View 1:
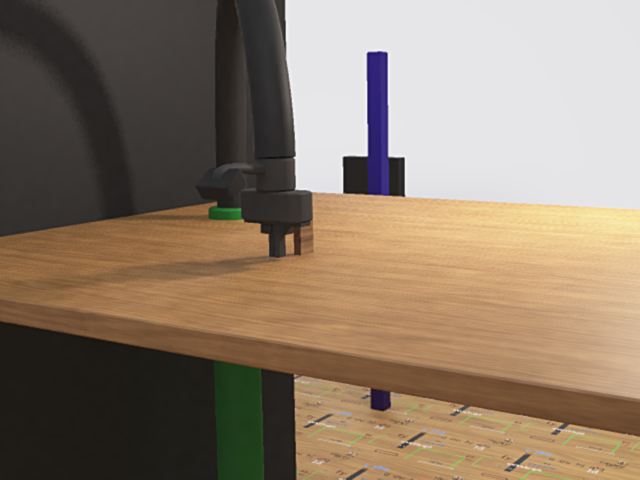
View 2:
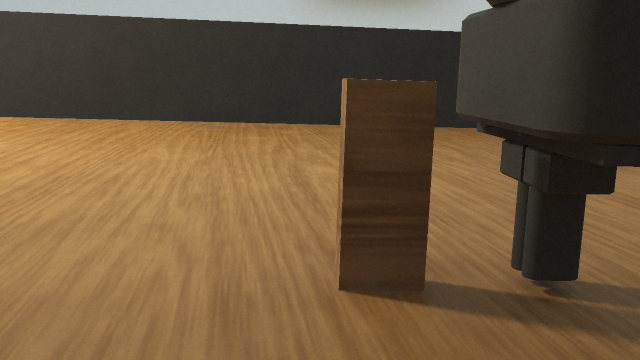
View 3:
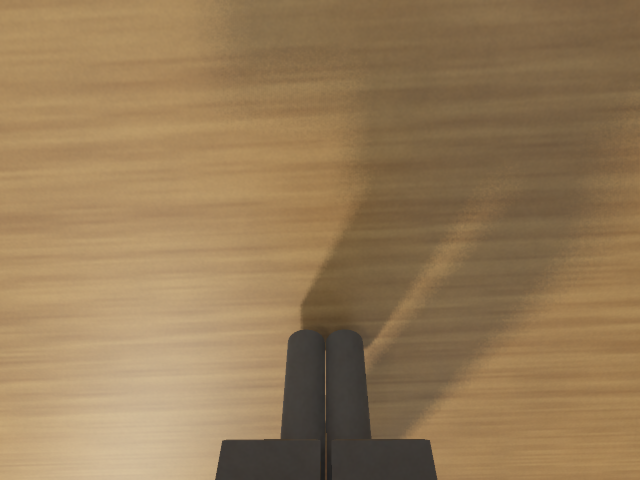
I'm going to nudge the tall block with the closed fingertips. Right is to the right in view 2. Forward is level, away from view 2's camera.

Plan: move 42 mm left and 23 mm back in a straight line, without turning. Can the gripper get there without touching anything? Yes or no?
No
